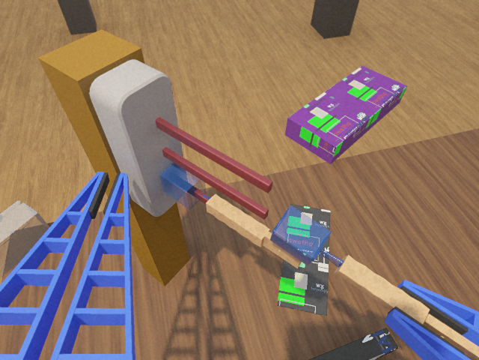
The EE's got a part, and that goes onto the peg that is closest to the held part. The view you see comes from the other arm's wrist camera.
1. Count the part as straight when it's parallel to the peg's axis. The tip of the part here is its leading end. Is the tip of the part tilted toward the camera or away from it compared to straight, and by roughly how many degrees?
Toward the camera, 8°

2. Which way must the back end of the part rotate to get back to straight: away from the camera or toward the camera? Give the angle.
Toward the camera, 8°

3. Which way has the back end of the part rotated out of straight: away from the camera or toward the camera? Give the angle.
Away from the camera, 8°

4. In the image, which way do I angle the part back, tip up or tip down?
Tip down

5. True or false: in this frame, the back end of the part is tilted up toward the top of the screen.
False

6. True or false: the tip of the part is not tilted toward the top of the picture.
False
